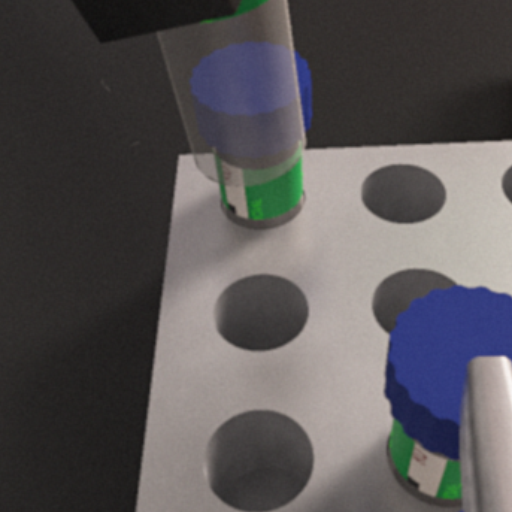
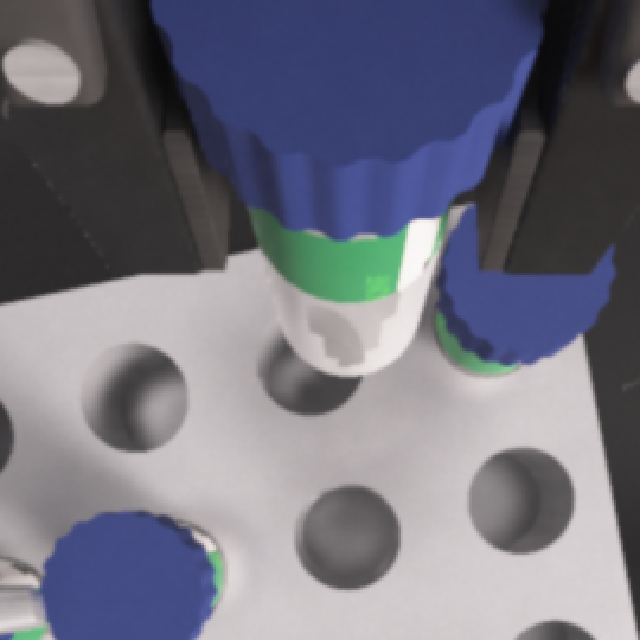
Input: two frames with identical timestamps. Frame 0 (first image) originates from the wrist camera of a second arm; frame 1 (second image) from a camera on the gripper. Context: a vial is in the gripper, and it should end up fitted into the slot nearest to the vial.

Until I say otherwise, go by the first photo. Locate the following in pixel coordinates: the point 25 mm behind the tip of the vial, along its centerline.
(225, 34)
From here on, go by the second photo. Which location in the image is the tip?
(348, 306)
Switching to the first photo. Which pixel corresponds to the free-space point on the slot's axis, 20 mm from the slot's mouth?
(253, 255)
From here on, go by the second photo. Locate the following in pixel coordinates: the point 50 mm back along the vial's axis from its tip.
(350, 120)
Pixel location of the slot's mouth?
(310, 360)
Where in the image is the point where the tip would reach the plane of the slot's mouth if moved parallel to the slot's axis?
(349, 357)
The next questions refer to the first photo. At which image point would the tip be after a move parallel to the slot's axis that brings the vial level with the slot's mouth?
(265, 284)
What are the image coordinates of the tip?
(250, 151)
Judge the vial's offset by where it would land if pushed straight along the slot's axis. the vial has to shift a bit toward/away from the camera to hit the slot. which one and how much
toward, 8 mm
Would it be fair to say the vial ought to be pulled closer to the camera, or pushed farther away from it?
pulled
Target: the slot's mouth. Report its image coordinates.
(261, 311)
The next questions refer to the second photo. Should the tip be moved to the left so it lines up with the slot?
Yes
